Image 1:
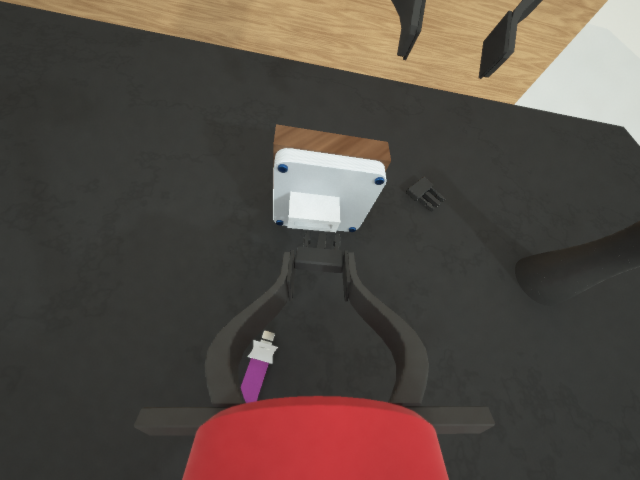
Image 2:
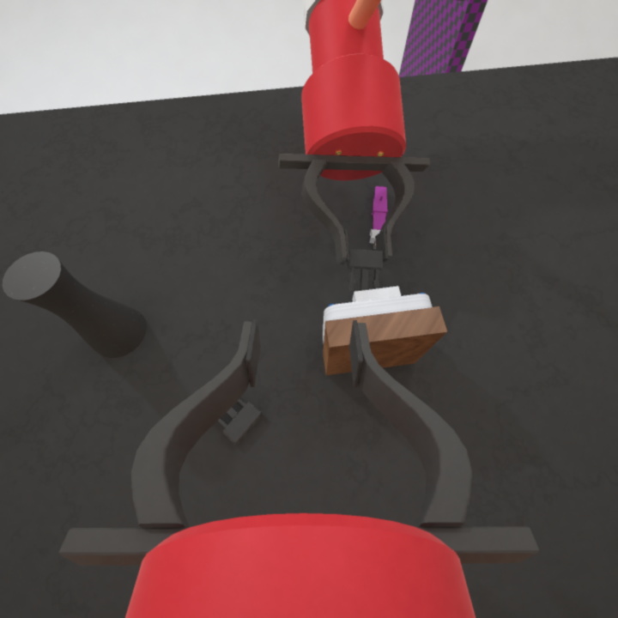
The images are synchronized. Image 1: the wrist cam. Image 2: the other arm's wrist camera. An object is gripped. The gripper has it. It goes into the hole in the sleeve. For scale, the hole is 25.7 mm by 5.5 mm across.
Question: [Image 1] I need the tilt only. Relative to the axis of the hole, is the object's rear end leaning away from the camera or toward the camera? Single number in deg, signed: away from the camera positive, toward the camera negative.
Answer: -24
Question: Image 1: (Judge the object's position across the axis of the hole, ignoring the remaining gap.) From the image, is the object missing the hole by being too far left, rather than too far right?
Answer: No
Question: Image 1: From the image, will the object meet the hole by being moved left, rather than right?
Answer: Yes
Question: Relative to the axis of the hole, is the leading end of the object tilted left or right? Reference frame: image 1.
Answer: Right
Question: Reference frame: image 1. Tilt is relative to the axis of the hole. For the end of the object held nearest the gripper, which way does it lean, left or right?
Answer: left
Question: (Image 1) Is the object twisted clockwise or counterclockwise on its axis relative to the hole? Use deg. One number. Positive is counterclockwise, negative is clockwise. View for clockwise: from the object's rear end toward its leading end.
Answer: 9
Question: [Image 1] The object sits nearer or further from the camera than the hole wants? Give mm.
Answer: Further, 5.0 mm.
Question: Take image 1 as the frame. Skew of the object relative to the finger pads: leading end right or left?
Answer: Right
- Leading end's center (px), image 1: (323,235)
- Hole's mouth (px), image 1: (313,225)
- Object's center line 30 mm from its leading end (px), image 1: (318,265)
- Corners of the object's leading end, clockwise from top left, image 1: (306,231), (339,233), (339,239), (306,236)
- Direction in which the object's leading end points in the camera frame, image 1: [0.09, -0.61, 0.79]
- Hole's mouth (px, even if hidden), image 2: (374,292)
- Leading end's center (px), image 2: (363,291)
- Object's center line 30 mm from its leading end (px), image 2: (365,252)
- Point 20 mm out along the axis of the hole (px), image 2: (369,270)
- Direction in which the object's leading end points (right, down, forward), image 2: [-0.04, 1.00, -0.03]
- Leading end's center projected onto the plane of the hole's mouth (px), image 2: (364,296)
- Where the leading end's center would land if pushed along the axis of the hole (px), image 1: (323,229)
